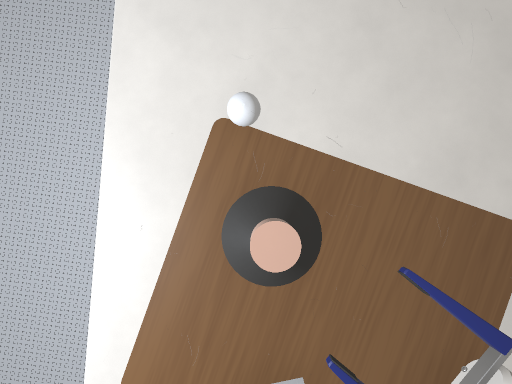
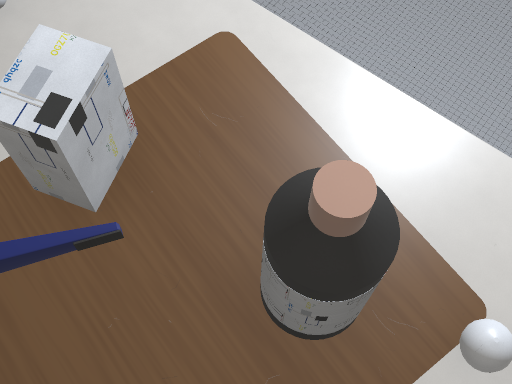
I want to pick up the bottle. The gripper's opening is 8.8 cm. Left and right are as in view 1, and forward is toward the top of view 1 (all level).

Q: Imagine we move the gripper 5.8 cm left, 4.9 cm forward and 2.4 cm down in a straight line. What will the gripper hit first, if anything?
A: Nothing
